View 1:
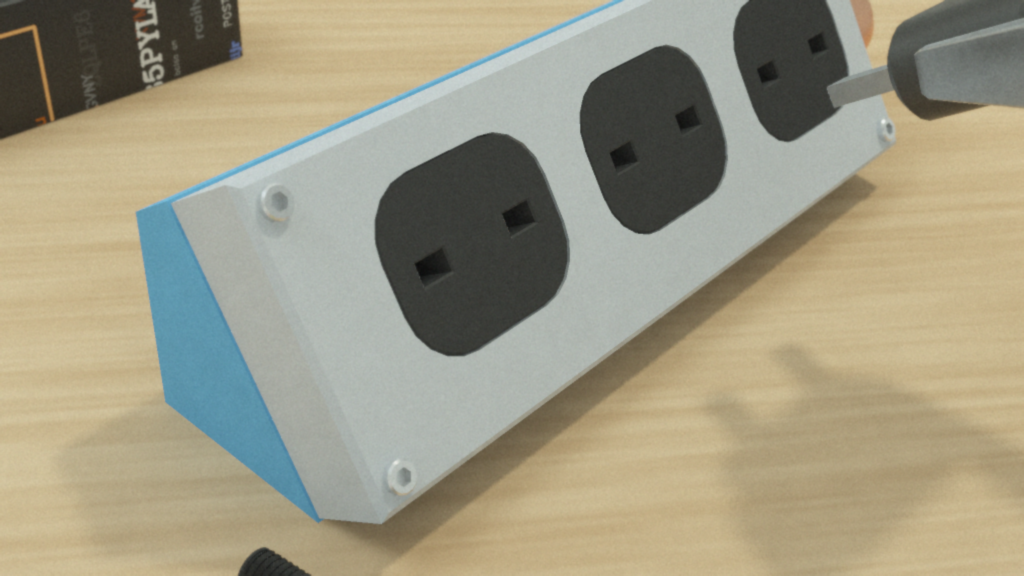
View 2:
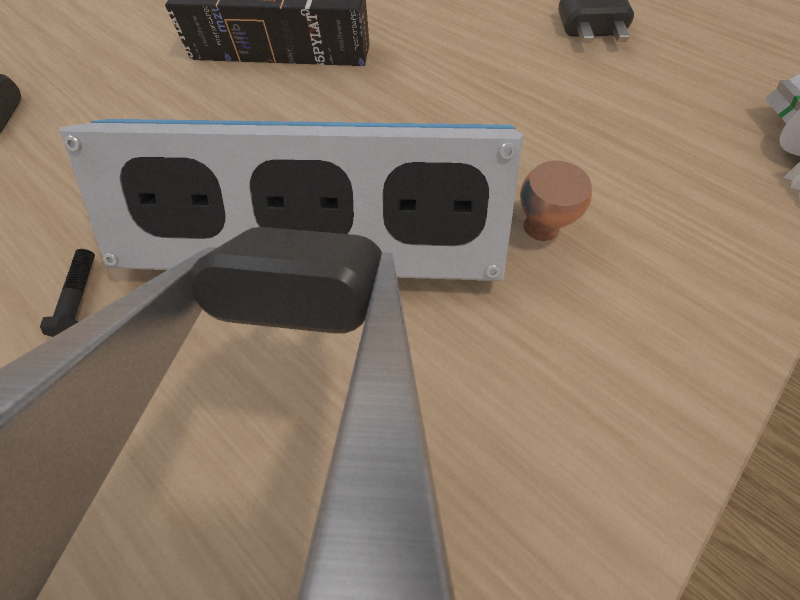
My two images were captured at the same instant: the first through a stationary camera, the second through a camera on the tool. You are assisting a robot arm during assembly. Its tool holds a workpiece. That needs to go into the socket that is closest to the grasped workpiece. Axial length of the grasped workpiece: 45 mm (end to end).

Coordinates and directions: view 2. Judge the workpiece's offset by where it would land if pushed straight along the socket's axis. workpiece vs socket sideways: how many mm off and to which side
18.4 mm, right

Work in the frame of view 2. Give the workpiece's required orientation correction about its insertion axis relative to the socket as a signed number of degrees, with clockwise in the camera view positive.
-2°

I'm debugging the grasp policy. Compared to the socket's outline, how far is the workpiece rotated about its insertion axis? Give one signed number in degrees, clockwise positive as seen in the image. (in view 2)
2°

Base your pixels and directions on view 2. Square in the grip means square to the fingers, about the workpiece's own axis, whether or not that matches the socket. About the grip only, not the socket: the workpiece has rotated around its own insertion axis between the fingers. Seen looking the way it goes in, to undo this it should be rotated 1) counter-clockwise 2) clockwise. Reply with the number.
1

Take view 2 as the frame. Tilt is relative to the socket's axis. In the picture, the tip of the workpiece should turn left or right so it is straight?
left

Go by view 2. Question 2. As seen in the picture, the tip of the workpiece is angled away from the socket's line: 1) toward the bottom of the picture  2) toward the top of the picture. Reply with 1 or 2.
1

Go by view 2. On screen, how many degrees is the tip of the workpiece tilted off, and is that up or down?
3°, down

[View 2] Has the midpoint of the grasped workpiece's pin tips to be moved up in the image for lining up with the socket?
Yes
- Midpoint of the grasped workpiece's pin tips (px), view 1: [870, 75]
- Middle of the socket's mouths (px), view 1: [657, 137]
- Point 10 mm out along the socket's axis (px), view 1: [695, 128]
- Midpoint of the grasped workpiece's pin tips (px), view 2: [328, 241]
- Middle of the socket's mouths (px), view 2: [302, 202]
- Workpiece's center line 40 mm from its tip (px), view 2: [282, 290]
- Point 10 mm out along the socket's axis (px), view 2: [295, 209]
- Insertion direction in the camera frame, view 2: [0.06, -0.46, 0.88]
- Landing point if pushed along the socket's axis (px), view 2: [347, 208]
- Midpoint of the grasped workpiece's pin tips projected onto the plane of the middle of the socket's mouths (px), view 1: [712, 116]

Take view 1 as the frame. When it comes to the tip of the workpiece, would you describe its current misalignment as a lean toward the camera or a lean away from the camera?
Away

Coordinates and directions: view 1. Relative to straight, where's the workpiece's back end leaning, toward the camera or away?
It's leaning toward the camera.
